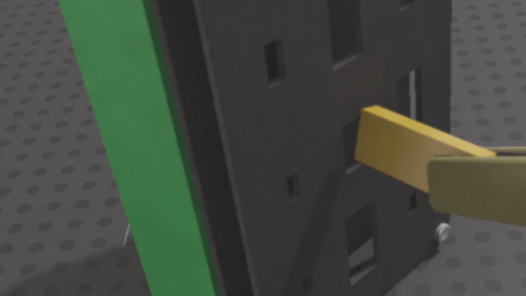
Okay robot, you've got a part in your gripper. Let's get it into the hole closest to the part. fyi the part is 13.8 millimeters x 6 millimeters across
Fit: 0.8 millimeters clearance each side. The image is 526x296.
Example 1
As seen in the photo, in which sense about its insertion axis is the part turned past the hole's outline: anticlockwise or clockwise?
clockwise

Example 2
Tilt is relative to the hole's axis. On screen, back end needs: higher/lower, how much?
Lower, 2°

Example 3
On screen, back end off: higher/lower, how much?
Higher, 2°

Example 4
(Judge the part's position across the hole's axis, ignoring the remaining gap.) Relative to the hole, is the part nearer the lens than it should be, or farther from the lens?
Nearer

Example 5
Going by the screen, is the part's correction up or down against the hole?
The correction is down on the screen.
